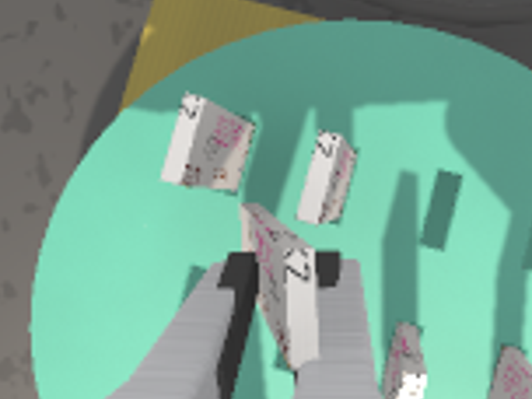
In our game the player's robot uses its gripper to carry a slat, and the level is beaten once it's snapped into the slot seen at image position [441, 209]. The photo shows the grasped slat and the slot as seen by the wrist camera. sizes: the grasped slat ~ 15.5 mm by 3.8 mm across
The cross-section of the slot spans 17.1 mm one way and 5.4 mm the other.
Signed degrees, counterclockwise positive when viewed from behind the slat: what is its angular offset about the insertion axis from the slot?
+17
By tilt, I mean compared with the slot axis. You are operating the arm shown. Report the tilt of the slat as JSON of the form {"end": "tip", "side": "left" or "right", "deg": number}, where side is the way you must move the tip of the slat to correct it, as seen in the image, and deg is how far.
{"end": "tip", "side": "right", "deg": 13}
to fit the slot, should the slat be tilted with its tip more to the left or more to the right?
right
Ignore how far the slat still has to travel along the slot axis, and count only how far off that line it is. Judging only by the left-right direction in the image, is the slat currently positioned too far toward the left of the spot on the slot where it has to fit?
Yes
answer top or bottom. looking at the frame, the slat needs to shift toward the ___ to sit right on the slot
top
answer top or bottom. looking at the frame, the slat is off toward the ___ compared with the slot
bottom
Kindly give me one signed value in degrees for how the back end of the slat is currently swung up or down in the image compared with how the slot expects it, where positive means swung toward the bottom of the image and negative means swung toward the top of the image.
+4°
